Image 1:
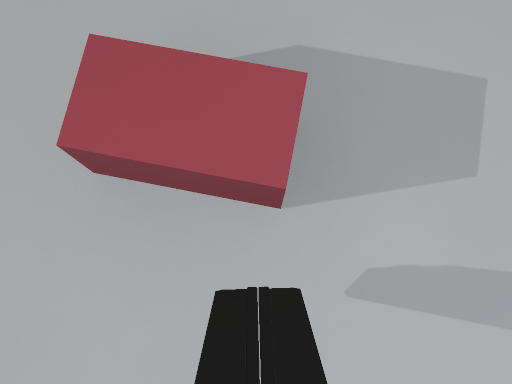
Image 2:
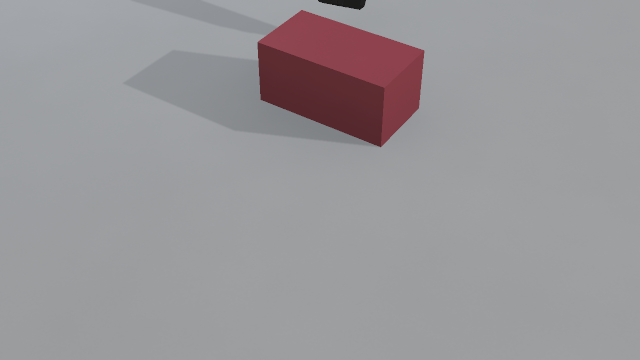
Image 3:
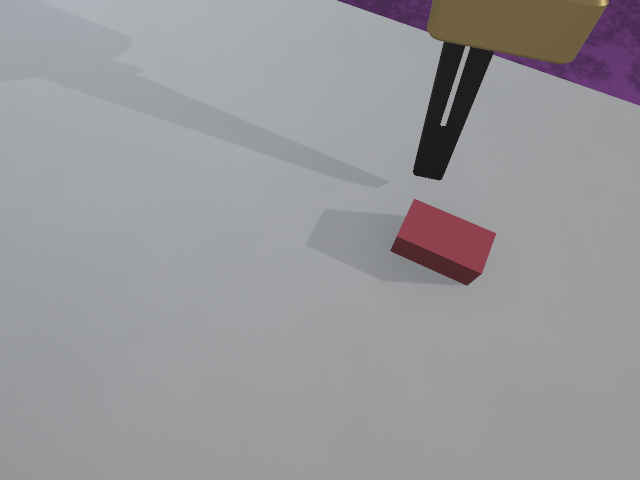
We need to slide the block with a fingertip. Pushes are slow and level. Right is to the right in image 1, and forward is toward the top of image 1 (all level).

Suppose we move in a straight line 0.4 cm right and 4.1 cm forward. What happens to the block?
It slides, and turns counterclockwise by about 30° (seen from above).

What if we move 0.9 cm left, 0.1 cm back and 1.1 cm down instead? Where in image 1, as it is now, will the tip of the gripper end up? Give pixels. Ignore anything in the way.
[223, 303]

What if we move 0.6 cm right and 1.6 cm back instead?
[285, 375]

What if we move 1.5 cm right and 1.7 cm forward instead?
[320, 223]
